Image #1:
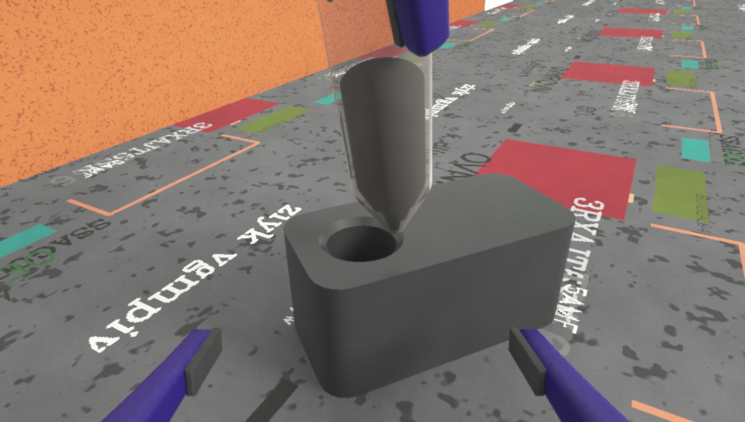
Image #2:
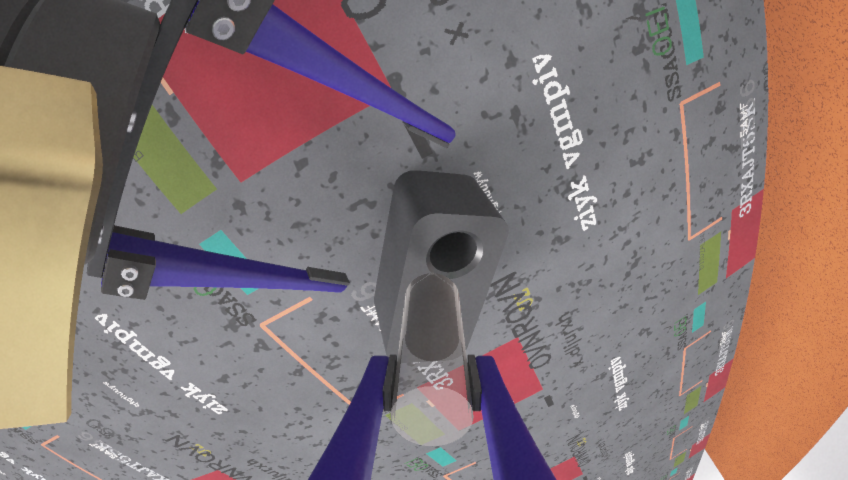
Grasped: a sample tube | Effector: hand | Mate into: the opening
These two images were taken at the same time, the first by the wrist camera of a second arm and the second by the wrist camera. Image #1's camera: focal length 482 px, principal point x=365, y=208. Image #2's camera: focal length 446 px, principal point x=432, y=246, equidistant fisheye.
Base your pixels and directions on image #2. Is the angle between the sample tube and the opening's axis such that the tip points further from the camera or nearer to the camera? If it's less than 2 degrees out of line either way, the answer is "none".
further
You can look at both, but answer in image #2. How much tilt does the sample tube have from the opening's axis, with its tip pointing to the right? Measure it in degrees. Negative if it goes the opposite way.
7.6
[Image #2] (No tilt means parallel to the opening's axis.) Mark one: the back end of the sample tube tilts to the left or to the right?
left
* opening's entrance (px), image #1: x=361, y=237
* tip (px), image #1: x=395, y=226
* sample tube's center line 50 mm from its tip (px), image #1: x=379, y=56
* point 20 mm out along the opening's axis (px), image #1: x=359, y=172
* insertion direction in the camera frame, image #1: [0.02, 0.88, 0.48]
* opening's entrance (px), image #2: x=455, y=255
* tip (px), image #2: x=432, y=278
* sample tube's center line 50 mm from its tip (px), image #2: x=432, y=348
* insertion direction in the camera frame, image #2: [-0.25, -0.57, 0.78]
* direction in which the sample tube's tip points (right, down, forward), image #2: [0.00, -0.34, 0.94]
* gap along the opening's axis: 8 mm
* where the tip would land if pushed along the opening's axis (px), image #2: x=427, y=265
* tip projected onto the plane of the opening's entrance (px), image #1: x=394, y=252
